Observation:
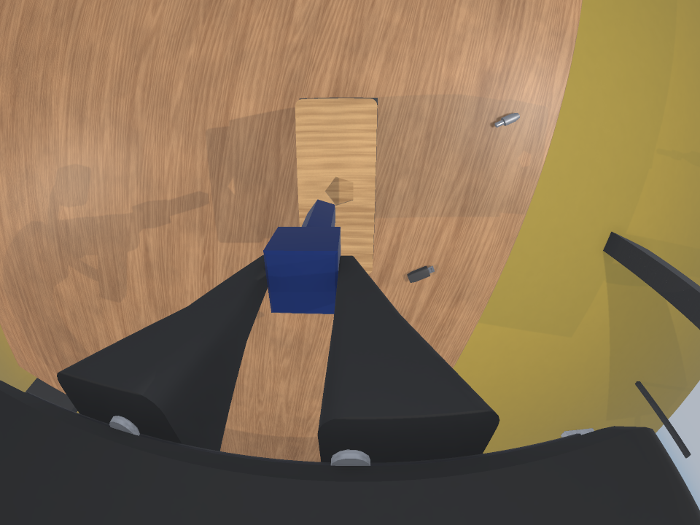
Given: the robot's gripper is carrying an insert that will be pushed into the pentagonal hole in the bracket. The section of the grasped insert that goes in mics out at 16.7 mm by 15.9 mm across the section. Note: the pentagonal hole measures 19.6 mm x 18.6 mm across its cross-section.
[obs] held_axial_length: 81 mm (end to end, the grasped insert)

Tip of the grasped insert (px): [322, 213]
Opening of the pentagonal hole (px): [340, 191]
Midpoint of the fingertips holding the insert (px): [307, 261]
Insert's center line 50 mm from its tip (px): [312, 248]
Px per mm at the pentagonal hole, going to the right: 1.5
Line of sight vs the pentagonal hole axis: 13 degrees

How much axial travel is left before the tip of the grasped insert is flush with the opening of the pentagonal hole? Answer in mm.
Hard to tell from nearly end-on: roughly 18 to 40 mm. A side view would settle it.
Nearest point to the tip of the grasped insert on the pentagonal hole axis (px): [338, 204]
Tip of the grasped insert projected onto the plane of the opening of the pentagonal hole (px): [327, 199]

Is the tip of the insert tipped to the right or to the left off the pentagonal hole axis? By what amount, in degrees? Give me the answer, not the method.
0 degrees

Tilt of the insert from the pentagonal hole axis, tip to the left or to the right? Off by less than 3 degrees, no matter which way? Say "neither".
neither

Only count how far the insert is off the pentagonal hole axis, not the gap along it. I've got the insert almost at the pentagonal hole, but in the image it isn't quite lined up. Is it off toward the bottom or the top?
bottom

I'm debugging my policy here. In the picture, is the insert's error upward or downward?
Downward
